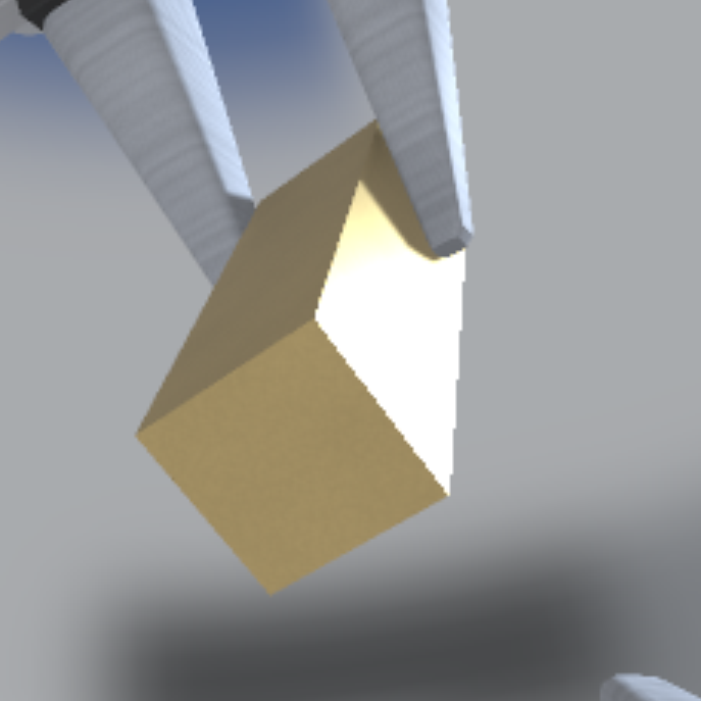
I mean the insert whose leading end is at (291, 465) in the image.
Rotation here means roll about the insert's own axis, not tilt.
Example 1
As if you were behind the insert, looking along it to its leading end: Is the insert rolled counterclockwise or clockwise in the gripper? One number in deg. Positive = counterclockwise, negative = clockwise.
-5.4

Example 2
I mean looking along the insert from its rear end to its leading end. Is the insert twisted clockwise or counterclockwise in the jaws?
Clockwise
